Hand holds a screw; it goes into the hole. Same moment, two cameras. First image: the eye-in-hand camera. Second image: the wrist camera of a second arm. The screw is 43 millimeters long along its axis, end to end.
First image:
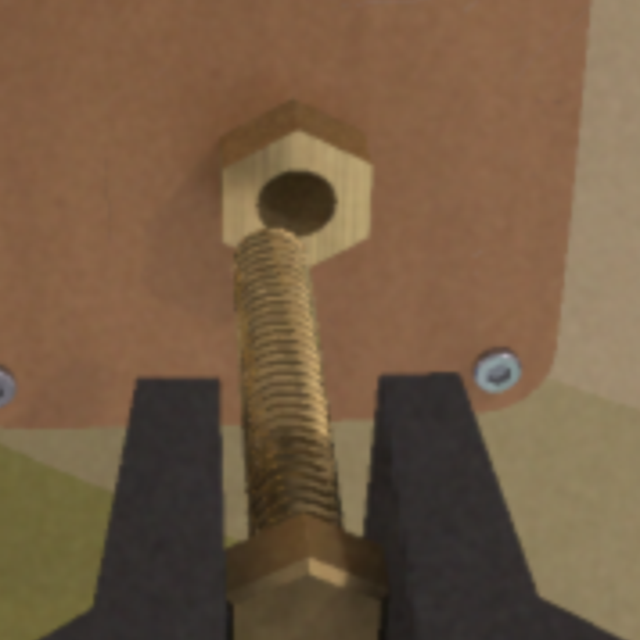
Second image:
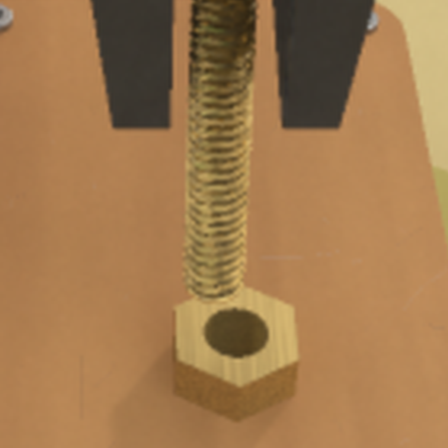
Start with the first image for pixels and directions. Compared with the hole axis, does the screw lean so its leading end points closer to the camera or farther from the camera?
Farther
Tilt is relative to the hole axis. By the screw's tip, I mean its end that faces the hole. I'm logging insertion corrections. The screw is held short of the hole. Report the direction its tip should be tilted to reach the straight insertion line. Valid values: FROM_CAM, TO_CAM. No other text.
TO_CAM
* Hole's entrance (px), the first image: (296, 204)
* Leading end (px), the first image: (270, 258)
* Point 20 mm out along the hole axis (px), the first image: (318, 349)
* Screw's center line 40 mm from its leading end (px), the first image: (302, 598)
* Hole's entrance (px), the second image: (236, 332)
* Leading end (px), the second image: (213, 284)
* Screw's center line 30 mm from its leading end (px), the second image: (222, 36)
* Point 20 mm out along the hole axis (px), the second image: (247, 188)
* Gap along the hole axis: 0.7 cm
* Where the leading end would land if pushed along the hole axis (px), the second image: (210, 335)
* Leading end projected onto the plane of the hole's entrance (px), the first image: (264, 208)
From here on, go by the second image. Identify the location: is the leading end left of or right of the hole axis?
Left
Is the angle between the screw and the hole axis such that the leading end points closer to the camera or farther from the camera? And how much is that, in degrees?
Closer, 3°
